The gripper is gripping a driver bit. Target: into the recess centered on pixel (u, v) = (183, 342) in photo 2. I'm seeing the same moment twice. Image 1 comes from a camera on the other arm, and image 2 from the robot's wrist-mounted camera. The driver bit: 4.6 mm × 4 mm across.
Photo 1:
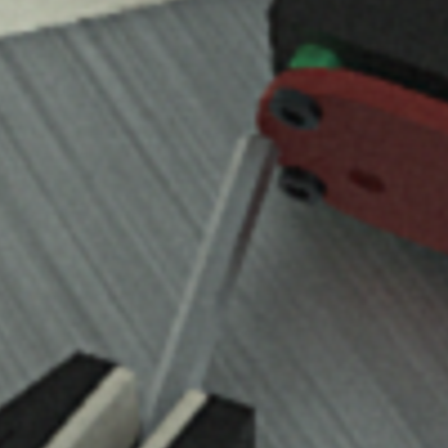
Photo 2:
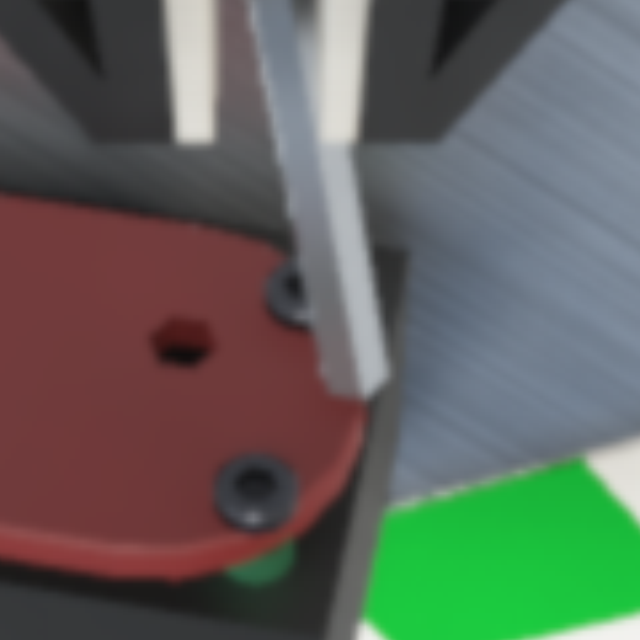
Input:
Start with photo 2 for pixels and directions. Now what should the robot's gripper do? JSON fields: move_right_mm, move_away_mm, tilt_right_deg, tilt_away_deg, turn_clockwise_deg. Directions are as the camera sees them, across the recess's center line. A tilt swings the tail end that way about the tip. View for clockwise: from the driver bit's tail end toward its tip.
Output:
{"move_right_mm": -11.4, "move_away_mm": 3.1, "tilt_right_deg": 8, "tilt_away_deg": 2, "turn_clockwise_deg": -5}
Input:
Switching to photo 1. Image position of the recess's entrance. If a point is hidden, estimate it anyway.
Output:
[366, 181]
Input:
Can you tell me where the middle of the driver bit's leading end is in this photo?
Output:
[260, 143]
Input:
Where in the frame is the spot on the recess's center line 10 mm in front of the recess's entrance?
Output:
[328, 261]
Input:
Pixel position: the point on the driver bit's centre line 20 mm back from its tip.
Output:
[202, 308]
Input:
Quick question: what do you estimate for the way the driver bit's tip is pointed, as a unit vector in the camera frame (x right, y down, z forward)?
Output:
[0.23, -0.80, 0.56]
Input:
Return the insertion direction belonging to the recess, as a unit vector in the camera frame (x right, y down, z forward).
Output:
[0.36, -0.79, 0.50]
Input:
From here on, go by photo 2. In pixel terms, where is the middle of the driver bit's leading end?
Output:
[355, 374]
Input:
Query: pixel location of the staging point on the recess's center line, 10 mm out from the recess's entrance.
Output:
[180, 243]
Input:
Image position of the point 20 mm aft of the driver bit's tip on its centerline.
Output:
[318, 176]
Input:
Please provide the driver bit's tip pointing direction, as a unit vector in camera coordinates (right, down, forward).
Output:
[0.13, 0.68, 0.72]
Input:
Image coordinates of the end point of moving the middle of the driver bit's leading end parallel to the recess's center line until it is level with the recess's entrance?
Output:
[354, 381]
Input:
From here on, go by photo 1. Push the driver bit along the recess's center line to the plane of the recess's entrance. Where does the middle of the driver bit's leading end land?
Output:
[263, 138]
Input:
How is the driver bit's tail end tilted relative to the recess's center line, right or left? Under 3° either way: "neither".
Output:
Right
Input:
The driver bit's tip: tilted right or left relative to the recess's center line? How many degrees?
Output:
7° left
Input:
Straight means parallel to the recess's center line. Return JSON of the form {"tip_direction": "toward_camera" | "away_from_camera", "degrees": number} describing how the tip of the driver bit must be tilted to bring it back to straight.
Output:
{"tip_direction": "toward_camera", "degrees": 5}
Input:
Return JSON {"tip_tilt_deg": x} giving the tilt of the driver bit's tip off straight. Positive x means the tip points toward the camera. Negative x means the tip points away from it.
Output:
{"tip_tilt_deg": -5}
